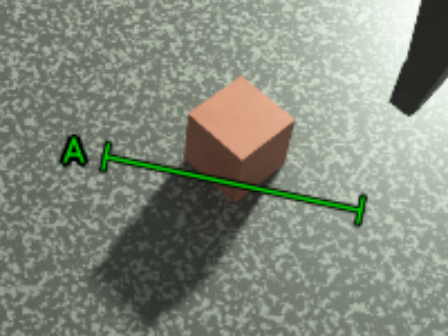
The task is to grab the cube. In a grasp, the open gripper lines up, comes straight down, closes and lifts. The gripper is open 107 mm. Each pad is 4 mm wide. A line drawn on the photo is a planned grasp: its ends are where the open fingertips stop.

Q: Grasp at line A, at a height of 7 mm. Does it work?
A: No
